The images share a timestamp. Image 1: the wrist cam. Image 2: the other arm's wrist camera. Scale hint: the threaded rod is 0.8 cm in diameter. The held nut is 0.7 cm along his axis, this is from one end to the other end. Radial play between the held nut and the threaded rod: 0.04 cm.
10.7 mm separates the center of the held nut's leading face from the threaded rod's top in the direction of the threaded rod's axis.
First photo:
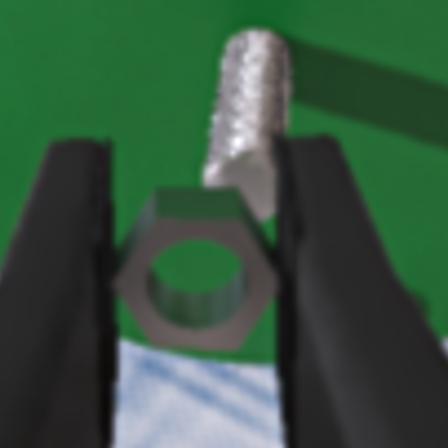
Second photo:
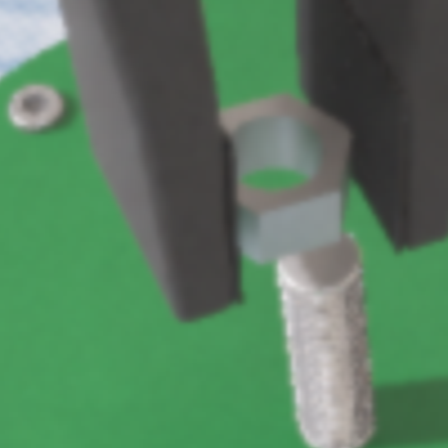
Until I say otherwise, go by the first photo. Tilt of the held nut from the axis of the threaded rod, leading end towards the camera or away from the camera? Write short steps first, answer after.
Leading end at (196, 249)
10 mm back along its center line: (197, 302)
If it were straight, that would be at (186, 311)
The difference has a component of 9.8 px towards the camera
At about 9.74 px/mm, that's 9.8 / 9.74 = 1.0 mm
Its tail end leans asin(1.0 / 10) = 6° that way, so its leading end points away from the camera
So: away

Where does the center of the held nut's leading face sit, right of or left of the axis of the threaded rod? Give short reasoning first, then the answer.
Leading end at (196, 249), threaded rod at (242, 192)
Gap along the axis ≈ 10.7 mm
Pushed straight on, it lands at (205, 190)
Its miss has a component of 36.6 px left
Scale that way ≈ 10.28 px/mm
Offset = 36.6 / 10.28 = 3.6 mm
So: left

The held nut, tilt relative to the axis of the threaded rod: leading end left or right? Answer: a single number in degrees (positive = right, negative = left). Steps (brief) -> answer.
Leading end at (196, 249)
10 mm back along its center line: (197, 302)
If it were straight, that would be at (186, 311)
The difference has a component of 9.5 px right
At about 11.68 px/mm, that's 9.5 / 11.68 = 0.8 mm
Its tail end leans asin(0.8 / 10) = 5° that way, so its leading end points left
So: -5
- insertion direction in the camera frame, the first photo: [0.07, -0.43, 0.90]
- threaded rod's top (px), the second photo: (319, 257)
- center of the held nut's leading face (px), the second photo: (275, 204)
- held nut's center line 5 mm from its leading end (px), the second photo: (273, 166)
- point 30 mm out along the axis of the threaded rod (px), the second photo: (297, 56)
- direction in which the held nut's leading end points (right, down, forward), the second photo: [-0.04, 0.65, 0.76]
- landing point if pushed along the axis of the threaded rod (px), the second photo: (283, 271)
